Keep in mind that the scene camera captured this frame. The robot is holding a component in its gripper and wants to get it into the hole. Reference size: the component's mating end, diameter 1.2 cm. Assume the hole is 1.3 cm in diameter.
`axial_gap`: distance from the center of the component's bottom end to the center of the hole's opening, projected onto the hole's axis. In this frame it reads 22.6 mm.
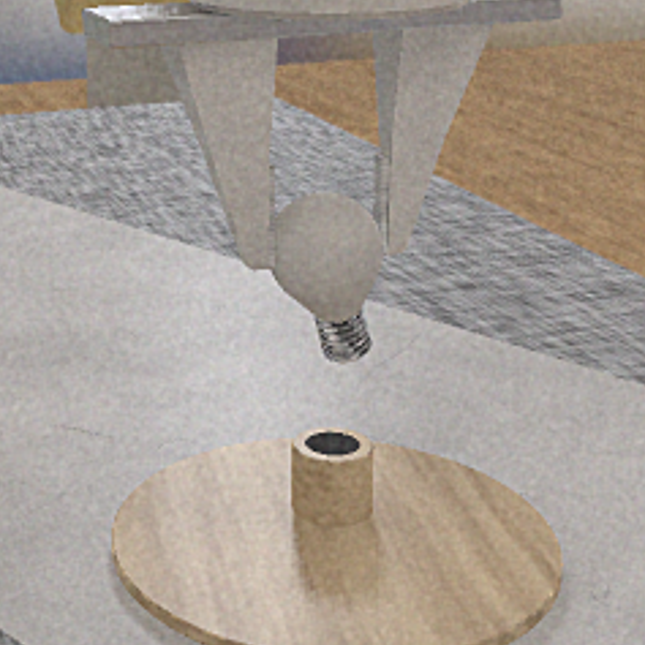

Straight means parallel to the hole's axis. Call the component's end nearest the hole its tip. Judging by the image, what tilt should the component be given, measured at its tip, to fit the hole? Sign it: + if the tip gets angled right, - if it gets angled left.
-11°
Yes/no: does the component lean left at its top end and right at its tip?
yes
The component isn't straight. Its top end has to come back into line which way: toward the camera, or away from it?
away
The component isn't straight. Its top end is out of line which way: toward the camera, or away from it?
toward
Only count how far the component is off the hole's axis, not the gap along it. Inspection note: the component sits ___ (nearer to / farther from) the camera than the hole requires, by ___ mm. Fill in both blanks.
Farther from, 2.6 mm
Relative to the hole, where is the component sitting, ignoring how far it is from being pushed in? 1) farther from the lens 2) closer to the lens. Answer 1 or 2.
1
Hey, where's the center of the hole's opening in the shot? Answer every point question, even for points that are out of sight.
[332, 443]
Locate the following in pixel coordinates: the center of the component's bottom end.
[347, 348]
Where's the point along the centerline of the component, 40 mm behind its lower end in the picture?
[313, 202]
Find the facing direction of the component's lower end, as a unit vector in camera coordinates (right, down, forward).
[0.25, 0.90, 0.36]
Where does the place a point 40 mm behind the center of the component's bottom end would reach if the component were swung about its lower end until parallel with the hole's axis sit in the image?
[348, 183]
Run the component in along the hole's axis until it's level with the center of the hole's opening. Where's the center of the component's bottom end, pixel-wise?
[346, 439]
